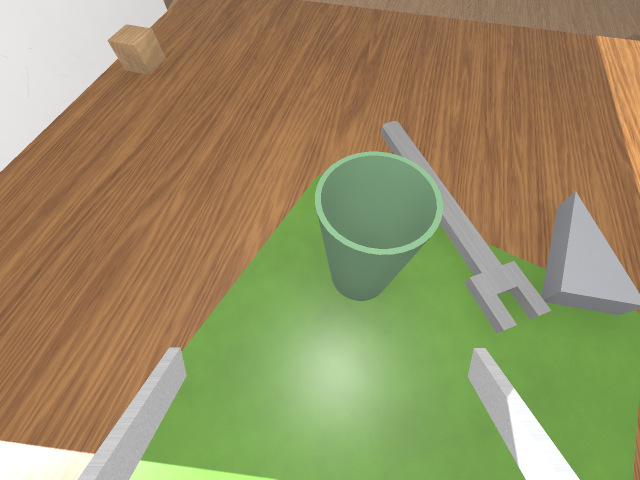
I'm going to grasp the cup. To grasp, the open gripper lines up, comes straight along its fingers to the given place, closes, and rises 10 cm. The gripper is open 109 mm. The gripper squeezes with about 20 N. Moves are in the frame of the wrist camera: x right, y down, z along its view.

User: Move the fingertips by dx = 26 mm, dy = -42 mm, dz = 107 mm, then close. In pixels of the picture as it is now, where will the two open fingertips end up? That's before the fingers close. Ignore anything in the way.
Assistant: (284, 246) and (432, 245)

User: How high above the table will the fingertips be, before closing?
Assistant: 62 mm

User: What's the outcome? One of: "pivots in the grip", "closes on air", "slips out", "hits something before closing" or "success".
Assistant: success

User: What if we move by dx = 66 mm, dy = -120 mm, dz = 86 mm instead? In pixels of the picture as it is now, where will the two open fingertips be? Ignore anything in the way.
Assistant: (340, 129) and (505, 128)

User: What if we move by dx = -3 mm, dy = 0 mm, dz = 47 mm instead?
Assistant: (217, 325) and (419, 325)

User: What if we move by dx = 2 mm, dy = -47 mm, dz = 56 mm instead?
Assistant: (231, 238) and (423, 237)

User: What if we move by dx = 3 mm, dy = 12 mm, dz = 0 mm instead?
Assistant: (192, 389) and (477, 390)
